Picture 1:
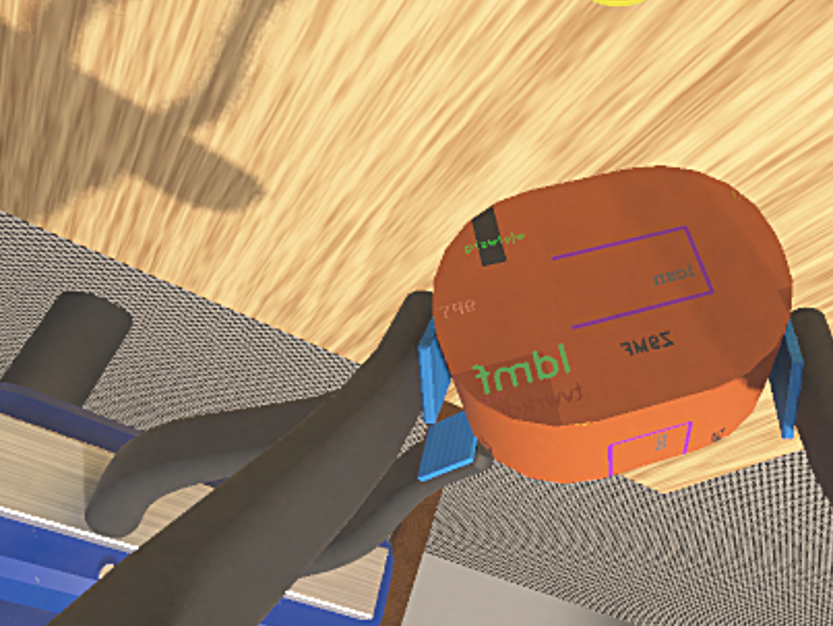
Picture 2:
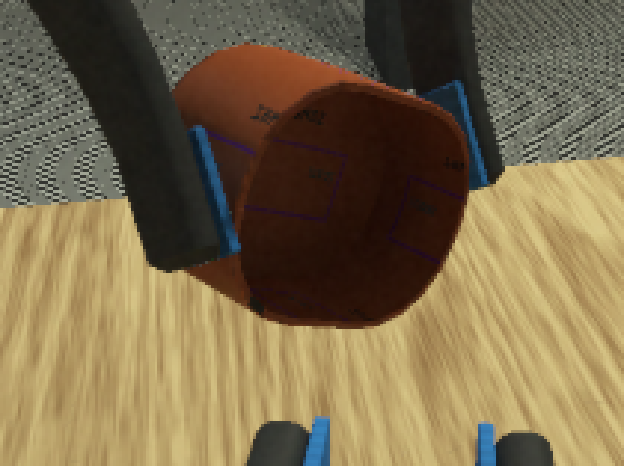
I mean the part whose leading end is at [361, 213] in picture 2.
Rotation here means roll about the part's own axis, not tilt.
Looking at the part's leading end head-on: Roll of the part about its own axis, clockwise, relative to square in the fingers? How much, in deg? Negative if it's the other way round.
19
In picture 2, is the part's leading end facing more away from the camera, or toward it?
toward
